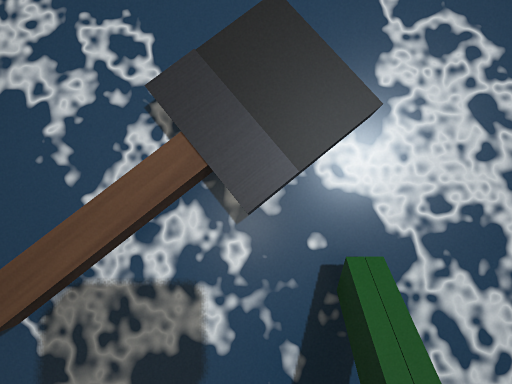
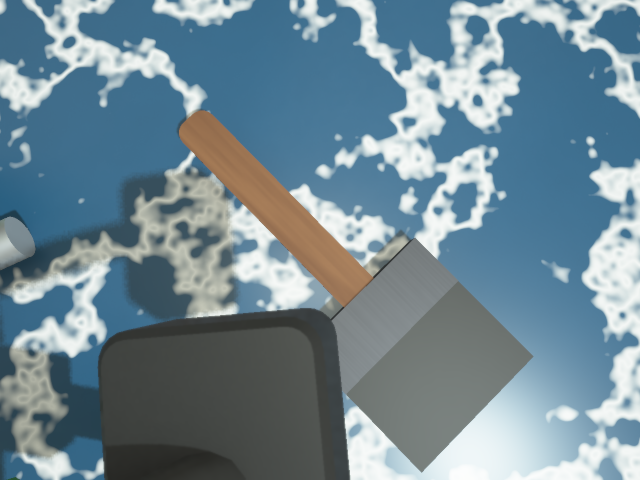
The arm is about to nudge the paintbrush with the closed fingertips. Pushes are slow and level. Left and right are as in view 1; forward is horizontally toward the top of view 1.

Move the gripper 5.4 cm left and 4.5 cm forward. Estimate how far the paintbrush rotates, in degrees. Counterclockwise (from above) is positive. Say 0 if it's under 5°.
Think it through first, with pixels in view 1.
The push goes from (358, 273) to (221, 159).
In view 1, it goes mostly left.
The center of mass is at (208, 143).
The push's line passes through the center of mass.
Pushing left, through the center of mass, slides it with almost no turn.
Answer: 0

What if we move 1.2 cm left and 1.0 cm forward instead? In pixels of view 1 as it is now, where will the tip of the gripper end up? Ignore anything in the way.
(326, 247)

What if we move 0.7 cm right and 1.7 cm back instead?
(380, 318)

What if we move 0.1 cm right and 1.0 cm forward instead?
(358, 247)

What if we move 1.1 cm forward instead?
(356, 243)

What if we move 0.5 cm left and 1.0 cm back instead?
(345, 300)
